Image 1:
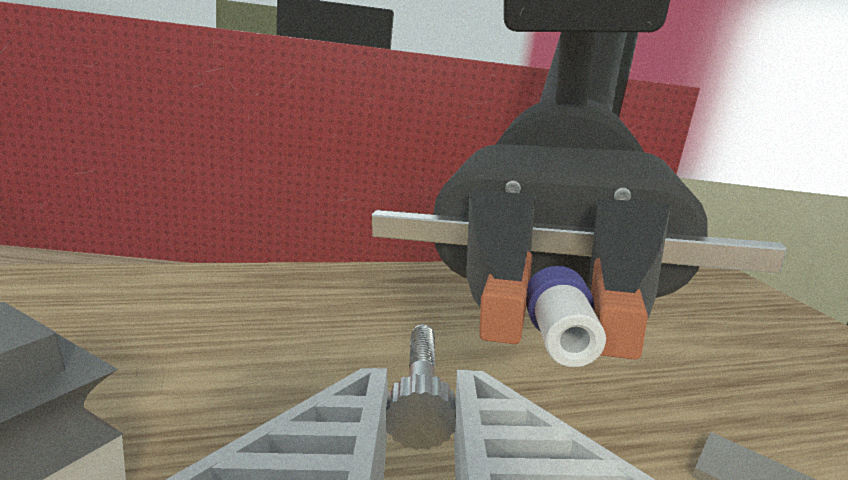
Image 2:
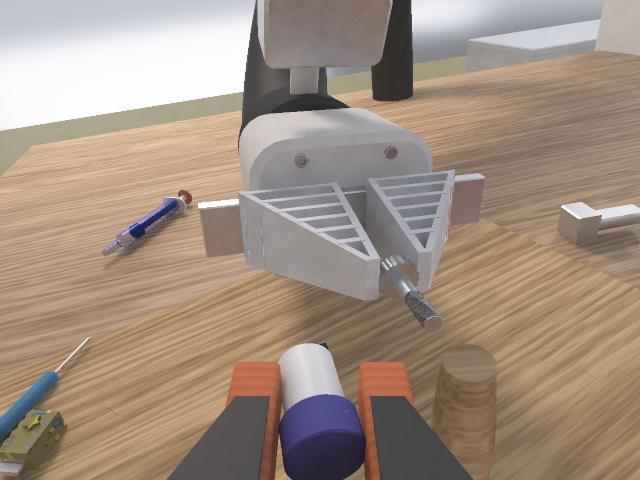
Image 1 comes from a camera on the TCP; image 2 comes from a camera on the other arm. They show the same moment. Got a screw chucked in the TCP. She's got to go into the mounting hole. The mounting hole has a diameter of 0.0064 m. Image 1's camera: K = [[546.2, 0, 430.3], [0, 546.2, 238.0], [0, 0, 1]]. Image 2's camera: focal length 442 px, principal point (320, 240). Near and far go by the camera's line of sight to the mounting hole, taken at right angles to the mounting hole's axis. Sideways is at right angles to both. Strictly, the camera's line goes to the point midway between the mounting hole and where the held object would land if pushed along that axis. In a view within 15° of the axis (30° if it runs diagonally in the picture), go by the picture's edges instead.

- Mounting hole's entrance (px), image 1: (576, 342)
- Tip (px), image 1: (422, 334)
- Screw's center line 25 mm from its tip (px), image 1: (420, 419)
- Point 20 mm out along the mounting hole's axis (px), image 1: (600, 399)
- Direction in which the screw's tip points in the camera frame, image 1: [0.00, -0.39, 0.92]
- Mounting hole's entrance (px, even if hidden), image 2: (304, 363)
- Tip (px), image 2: (433, 324)
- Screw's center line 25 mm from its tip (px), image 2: (394, 274)
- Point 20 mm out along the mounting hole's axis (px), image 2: (291, 308)
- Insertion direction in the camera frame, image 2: [0.20, 0.48, -0.85]
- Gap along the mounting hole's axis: 3.5 mm
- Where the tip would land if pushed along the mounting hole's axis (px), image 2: (439, 334)
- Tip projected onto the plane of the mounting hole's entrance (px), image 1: (423, 326)
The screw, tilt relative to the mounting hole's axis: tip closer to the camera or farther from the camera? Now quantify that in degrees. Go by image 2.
Closer, 3°
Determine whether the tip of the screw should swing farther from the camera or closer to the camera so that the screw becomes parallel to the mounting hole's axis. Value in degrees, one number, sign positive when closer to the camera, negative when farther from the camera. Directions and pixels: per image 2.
-3
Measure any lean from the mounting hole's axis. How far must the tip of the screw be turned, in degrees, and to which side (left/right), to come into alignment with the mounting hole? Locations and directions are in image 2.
3 degrees, left
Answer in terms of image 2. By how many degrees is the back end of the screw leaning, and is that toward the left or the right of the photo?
3°, toward the left.
